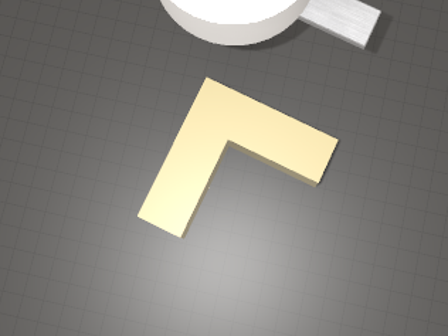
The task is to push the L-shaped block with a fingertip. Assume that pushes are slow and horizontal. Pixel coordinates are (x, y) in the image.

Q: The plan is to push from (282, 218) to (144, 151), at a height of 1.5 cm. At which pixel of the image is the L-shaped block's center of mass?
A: (229, 152)

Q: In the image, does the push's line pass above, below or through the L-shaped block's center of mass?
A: Below it

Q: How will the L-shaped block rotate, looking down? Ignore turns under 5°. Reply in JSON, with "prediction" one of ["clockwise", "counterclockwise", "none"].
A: {"prediction": "clockwise"}
